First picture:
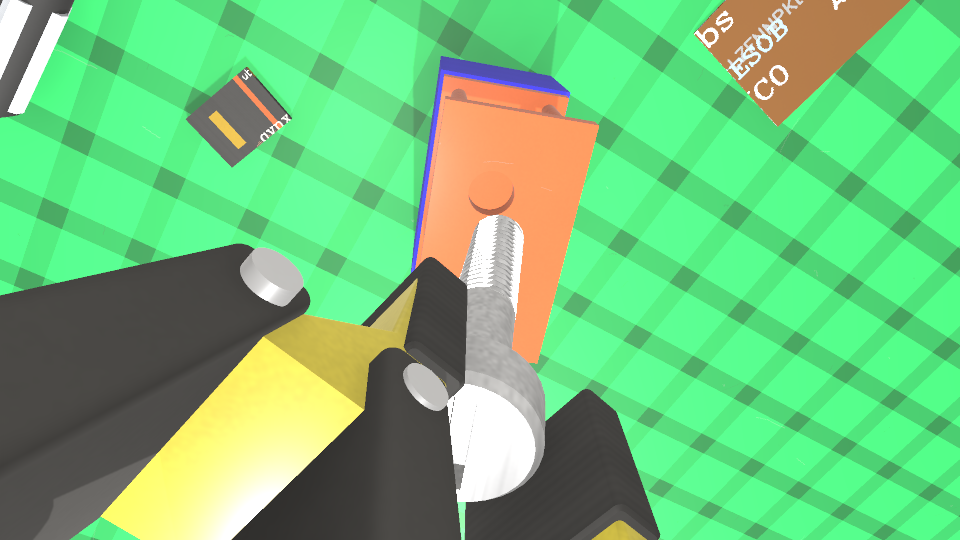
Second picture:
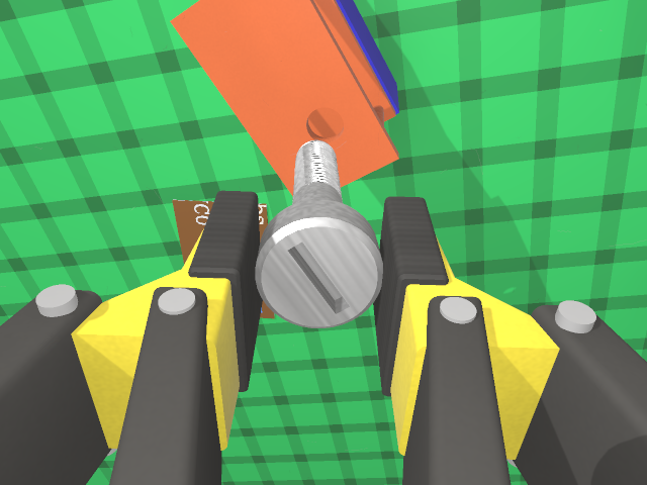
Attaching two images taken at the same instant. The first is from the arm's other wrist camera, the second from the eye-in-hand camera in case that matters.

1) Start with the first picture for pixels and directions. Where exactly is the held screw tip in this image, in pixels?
[498, 237]
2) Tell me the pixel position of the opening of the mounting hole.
[491, 193]
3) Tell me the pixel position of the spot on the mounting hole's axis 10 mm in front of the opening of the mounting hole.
[494, 205]
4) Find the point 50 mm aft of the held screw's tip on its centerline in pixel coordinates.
[473, 365]
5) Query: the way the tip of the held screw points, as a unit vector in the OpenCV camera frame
[0.11, -0.45, 0.89]
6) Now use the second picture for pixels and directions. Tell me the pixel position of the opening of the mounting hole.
[325, 125]
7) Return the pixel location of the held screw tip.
[316, 159]
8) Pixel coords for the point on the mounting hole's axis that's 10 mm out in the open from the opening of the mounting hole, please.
[322, 137]
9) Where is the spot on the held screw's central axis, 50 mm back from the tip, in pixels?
[318, 234]
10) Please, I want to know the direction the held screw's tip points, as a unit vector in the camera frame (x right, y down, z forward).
[-0.03, -0.45, 0.89]
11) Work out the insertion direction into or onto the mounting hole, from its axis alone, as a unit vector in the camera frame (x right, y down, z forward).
[0.08, -0.56, 0.82]
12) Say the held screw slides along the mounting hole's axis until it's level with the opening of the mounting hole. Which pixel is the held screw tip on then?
[324, 122]
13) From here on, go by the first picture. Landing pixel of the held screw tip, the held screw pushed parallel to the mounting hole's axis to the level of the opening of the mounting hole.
[488, 197]
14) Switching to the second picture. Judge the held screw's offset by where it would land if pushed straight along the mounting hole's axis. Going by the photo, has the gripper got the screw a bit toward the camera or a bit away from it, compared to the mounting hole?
A bit toward the camera, 1 mm.
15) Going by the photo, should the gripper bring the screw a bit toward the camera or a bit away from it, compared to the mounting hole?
A bit away from the camera, 1 mm.
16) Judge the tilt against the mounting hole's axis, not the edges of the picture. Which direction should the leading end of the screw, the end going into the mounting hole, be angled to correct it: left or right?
right
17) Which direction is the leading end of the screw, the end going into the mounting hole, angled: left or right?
left
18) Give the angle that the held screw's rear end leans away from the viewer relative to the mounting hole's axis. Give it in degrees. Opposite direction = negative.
-8
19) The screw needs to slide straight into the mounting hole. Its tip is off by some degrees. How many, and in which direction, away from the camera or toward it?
8 degrees, away from the camera.
